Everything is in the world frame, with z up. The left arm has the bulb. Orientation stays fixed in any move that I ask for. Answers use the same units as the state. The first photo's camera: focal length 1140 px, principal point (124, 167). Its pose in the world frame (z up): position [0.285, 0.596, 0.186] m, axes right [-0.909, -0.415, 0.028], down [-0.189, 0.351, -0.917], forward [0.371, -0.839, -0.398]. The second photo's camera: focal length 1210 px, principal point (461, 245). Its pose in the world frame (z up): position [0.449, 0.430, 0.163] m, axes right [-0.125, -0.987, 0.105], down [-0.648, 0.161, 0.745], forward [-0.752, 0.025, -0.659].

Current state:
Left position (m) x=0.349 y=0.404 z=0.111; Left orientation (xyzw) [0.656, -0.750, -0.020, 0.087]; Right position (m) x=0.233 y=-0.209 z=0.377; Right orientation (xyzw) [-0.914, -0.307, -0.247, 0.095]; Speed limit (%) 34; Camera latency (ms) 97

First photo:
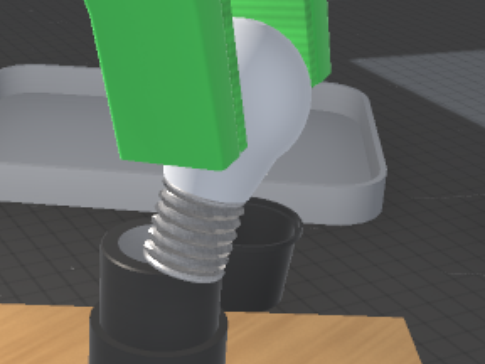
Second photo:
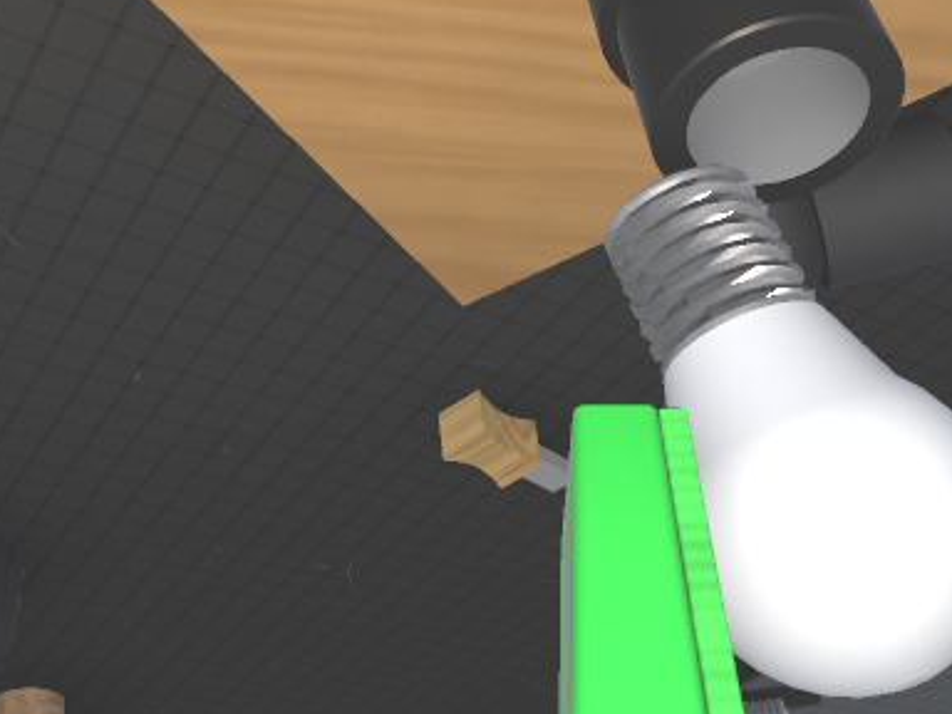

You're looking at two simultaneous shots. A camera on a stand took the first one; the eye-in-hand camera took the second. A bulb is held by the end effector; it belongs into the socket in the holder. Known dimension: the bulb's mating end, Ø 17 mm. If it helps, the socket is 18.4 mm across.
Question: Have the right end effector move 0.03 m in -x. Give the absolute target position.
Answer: x=0.203 y=-0.209 z=0.377

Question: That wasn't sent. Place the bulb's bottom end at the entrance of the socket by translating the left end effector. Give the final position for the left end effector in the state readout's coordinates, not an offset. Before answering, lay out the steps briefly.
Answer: Now at x=0.349 y=0.404 z=0.111
Move by x=0.009 y=-0.011 z=-0.002
x: 0.349 + 0.009 = 0.358
y: 0.404 - 0.011 = 0.393
z: 0.111 - 0.002 = 0.109
=> x=0.358 y=0.393 z=0.109
